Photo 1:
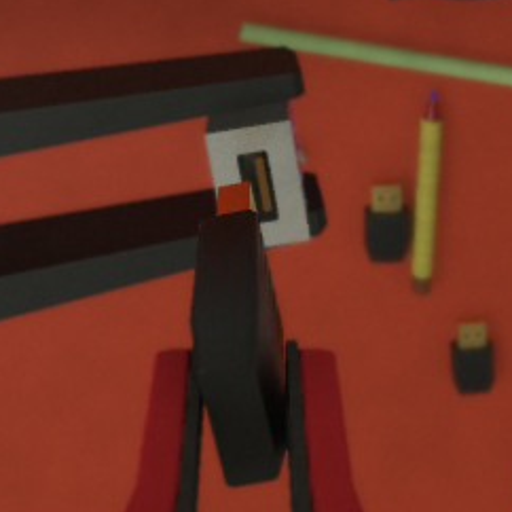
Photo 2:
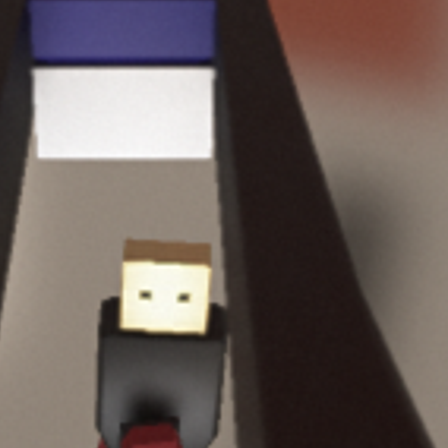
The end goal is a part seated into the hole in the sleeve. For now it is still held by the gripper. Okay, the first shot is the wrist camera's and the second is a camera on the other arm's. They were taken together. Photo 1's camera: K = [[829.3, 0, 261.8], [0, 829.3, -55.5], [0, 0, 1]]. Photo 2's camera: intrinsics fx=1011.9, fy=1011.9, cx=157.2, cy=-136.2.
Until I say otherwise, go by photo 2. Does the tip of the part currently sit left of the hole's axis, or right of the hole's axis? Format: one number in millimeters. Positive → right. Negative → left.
+5.5
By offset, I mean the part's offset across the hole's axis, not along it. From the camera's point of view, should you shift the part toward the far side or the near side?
The far side
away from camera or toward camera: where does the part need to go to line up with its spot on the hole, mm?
away from camera, 1.3 mm
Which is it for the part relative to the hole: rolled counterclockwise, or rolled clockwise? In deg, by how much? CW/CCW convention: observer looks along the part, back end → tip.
2° counterclockwise
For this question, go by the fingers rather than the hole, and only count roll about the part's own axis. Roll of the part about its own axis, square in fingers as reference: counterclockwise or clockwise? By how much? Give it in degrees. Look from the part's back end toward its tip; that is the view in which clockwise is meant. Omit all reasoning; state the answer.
12° counterclockwise
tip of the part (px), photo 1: (242, 220)
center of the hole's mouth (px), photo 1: (258, 187)
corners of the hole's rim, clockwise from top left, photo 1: (235, 154), (267, 149), (280, 220), (249, 225)
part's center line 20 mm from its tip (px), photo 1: (241, 316)
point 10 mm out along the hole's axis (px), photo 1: (258, 219)
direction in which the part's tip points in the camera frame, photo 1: [-0.02, -0.23, 0.97]
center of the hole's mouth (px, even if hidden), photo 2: (125, 124)
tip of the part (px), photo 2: (167, 251)
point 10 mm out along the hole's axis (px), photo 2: (126, 186)
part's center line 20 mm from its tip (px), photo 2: (160, 360)
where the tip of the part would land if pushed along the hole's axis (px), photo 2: (168, 130)
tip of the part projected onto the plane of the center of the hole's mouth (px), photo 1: (244, 158)
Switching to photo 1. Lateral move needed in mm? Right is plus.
2.3 mm
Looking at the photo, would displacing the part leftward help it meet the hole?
No
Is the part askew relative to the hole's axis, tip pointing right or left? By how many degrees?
1° left
